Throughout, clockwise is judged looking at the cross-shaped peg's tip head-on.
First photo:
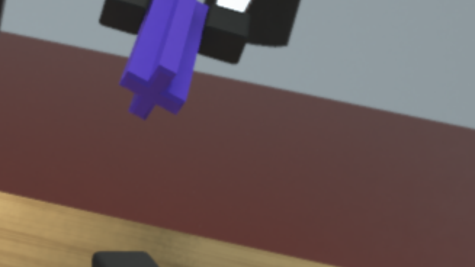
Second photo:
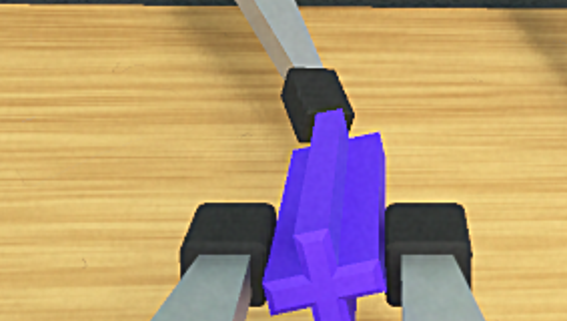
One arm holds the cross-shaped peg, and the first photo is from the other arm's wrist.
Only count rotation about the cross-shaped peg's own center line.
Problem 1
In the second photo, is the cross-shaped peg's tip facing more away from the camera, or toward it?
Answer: Away
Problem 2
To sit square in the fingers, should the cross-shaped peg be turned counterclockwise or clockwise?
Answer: Counterclockwise
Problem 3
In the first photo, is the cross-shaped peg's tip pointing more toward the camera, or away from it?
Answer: Toward
